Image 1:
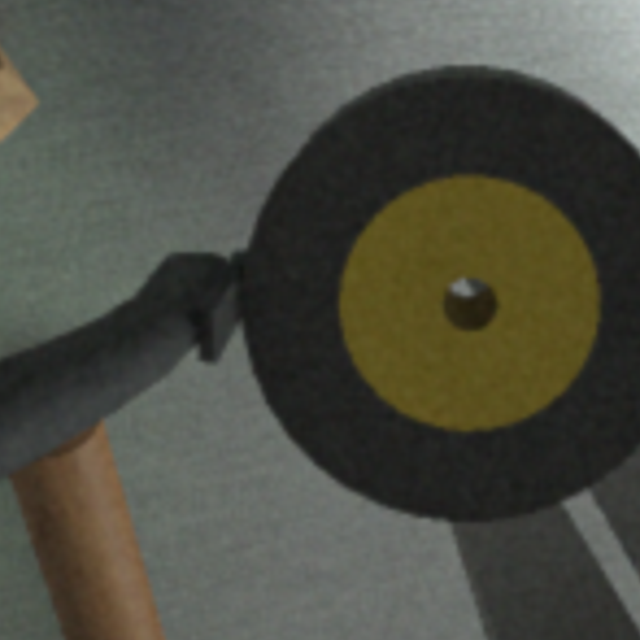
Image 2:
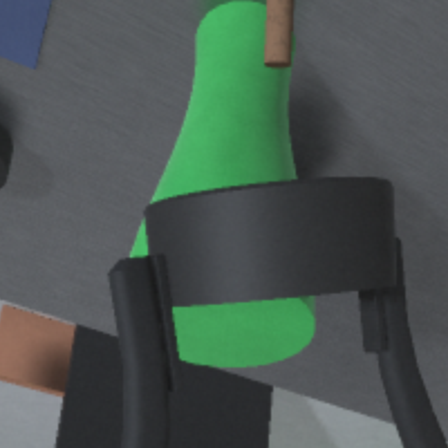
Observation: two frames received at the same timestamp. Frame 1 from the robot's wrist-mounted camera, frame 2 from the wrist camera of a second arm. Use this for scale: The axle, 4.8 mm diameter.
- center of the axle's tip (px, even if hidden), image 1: (421, 226)
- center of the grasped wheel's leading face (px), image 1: (467, 271)
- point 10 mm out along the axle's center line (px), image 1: (430, 233)
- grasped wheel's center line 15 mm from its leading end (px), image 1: (469, 299)
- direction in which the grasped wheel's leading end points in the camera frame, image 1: [-0.04, -0.18, 0.98]
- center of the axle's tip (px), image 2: (277, 64)
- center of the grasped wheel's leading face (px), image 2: (266, 195)
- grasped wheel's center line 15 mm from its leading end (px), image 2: (273, 280)
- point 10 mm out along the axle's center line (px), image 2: (274, 125)
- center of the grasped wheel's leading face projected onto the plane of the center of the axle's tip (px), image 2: (273, 58)
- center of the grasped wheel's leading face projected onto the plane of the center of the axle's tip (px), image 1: (444, 249)

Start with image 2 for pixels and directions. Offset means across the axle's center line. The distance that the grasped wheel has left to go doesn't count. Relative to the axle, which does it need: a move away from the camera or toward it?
away

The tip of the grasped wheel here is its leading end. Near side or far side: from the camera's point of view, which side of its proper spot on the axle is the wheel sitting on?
Near side

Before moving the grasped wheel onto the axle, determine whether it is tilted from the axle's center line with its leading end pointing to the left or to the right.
left

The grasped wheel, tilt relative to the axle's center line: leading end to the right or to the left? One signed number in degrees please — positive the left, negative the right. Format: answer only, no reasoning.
7
